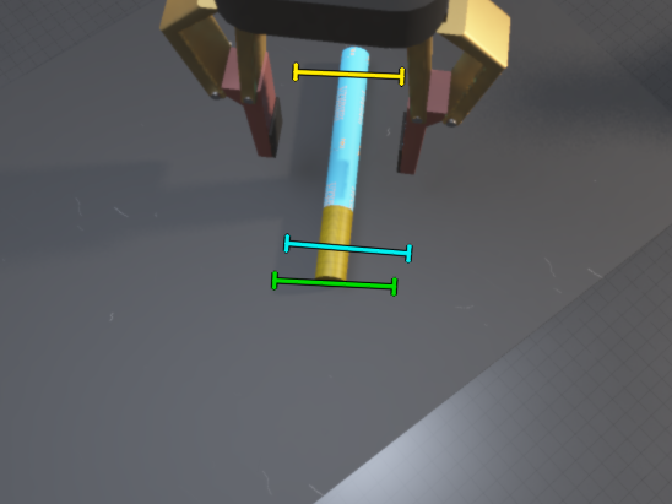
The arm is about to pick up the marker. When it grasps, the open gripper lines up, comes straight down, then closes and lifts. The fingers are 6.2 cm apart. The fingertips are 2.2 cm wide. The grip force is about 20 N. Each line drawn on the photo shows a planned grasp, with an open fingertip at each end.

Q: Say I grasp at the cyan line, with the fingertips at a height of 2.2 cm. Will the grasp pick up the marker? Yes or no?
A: No
